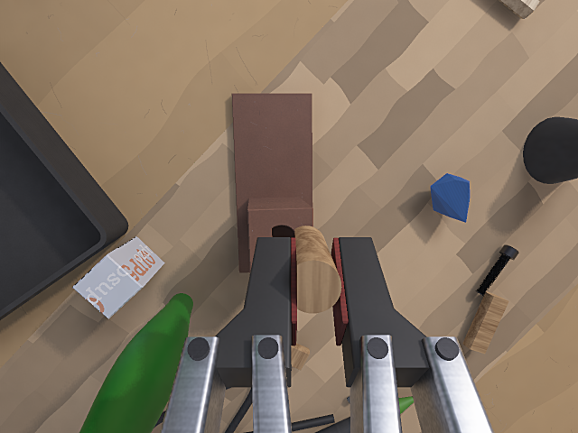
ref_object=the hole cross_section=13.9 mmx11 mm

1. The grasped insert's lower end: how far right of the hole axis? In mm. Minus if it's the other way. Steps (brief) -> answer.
Tip at [305, 244], hole at [281, 240]
Gap along the axis ≈ 30.9 mm
Pushed straight in, it lands at [295, 228]
Its miss has a component of 13.9 px right
Scale that way ≈ 2.28 px/mm
Offset = 13.9 / 2.28 = 6.1 mm
=> 6.1

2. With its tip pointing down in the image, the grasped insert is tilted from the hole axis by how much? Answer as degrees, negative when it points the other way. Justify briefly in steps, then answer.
Tip at [305, 244]
30 mm back along its center line: [311, 276]
If it were straight, that would be at [322, 271]
The difference has a component of 4.5 px down in the image
At about 3.68 px/mm, that's 4.5 / 3.68 = 1.2 mm
Its tail end leans asin(1.2 / 30) = 2° that way, so its tip points up in the image
=> -2

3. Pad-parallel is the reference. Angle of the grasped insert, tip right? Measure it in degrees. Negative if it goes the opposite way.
0

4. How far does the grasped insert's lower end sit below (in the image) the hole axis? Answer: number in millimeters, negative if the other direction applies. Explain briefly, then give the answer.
Tip at [305, 244], hole at [281, 240]
Gap along the axis ≈ 30.9 mm
Pushed straight in, it lands at [295, 228]
Its miss has a component of 12.4 px up in the image
Scale that way ≈ 2.24 px/mm
Offset = 12.4 / 2.24 = 5.5 mm
=> -5.5
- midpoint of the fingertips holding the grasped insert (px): [313, 252]
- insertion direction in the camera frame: [-0.10, -0.15, 0.98]
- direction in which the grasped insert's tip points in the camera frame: [0.00, -0.19, 0.98]
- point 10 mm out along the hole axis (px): [283, 246]
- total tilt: 6 deg
